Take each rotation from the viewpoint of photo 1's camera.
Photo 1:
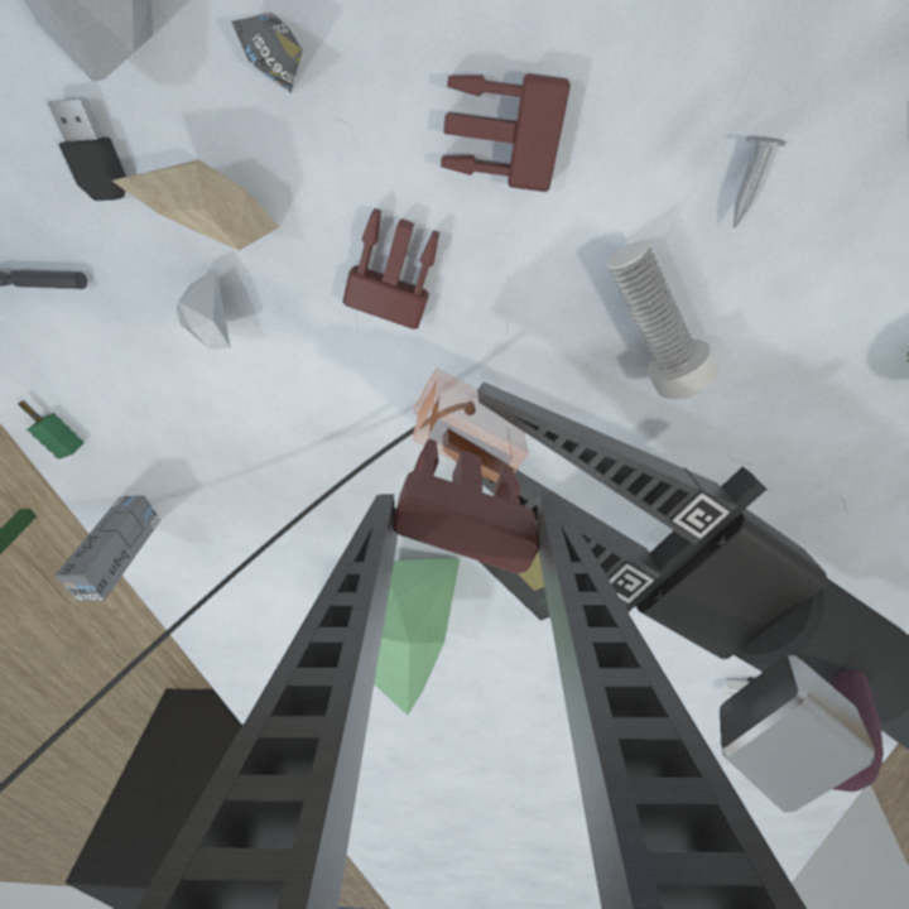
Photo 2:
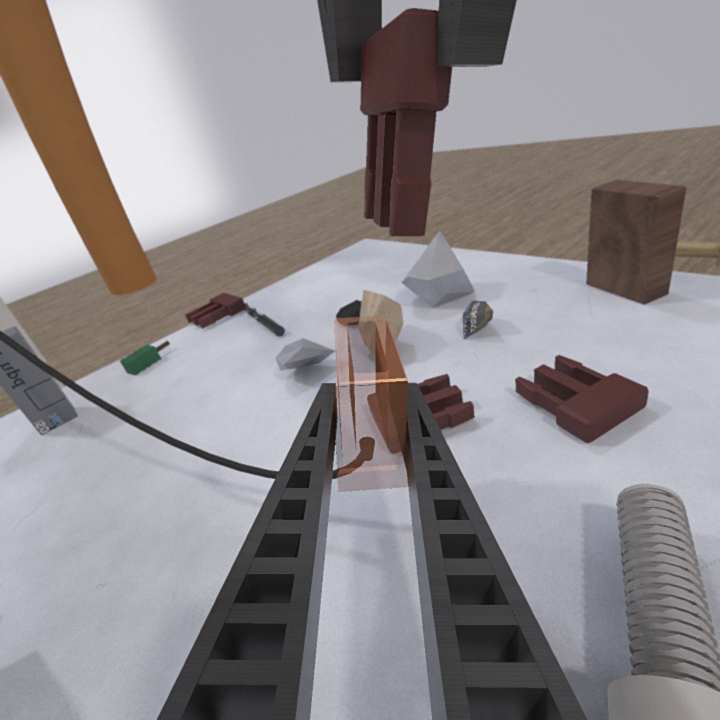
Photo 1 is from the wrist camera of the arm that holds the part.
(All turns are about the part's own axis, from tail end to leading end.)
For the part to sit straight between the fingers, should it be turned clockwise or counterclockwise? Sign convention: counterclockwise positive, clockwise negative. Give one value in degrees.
+21
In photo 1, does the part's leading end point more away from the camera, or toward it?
away
